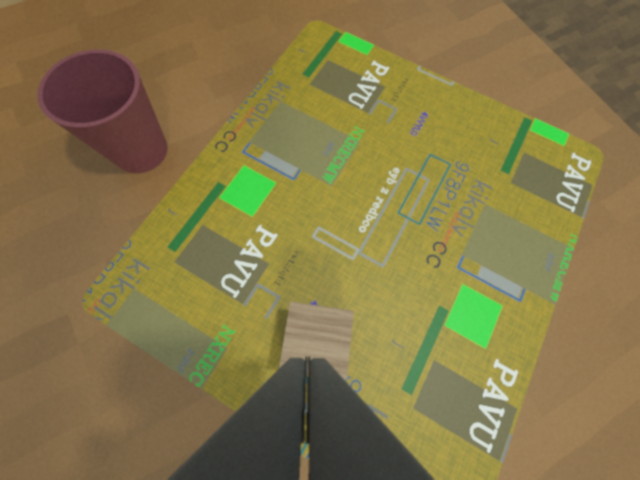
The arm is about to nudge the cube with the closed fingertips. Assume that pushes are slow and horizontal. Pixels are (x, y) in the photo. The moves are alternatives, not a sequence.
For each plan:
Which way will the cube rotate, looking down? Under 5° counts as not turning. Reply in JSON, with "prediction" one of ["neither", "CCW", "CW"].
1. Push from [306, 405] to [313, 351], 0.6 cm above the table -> {"prediction": "neither"}
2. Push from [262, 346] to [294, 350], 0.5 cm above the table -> {"prediction": "CCW"}
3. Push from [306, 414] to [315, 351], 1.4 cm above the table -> {"prediction": "neither"}
